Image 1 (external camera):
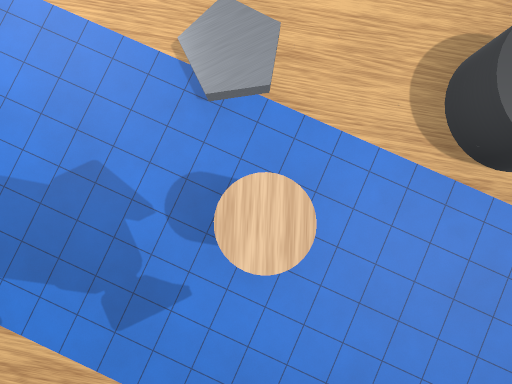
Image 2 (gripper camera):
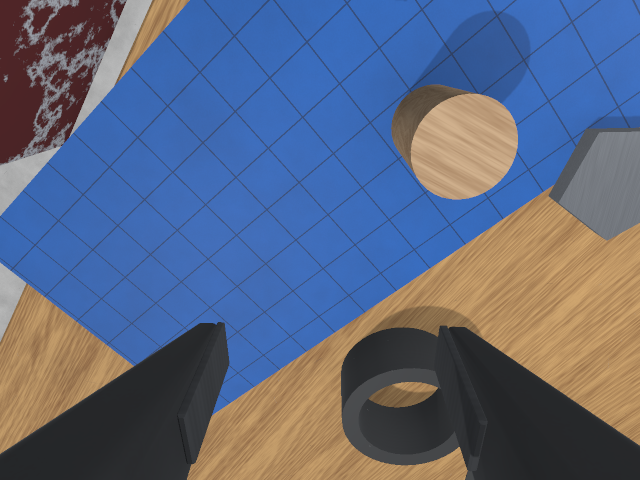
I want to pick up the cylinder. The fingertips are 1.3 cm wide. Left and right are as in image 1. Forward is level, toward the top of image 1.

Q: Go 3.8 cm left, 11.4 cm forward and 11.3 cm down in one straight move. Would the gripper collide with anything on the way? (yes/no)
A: no
